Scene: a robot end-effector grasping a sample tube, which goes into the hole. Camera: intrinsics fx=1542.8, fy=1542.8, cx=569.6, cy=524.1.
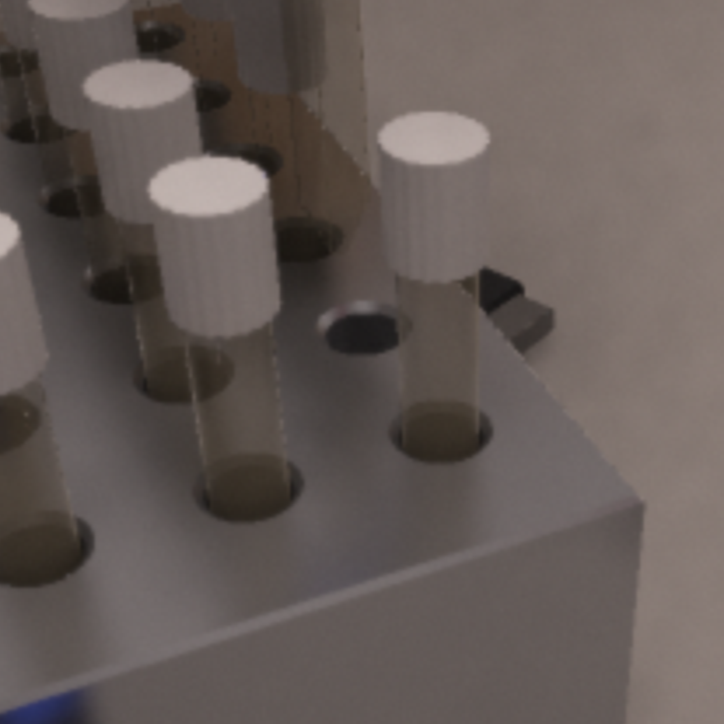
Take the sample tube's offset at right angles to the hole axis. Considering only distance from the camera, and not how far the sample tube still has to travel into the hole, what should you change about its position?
Move it closer to the camera
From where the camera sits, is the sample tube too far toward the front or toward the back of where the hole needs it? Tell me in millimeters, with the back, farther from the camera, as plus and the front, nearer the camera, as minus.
+9 mm
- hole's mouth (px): (364,327)
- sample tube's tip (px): (338,251)
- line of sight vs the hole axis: 56 degrees
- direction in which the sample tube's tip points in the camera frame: [-0.04, 0.75, 0.66]
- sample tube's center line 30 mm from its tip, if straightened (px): (322,31)
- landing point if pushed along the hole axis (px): (341,290)
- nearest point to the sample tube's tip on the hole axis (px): (361,287)
